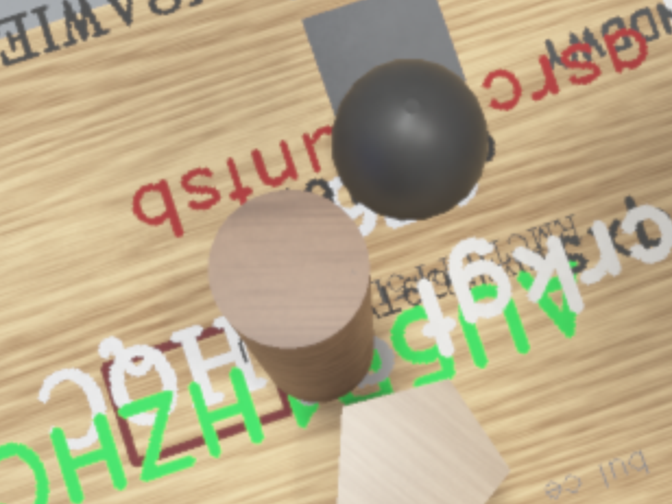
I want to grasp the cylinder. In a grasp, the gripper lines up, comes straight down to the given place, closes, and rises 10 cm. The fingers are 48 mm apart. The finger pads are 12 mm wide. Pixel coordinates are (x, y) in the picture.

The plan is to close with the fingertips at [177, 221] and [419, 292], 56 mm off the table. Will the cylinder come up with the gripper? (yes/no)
yes
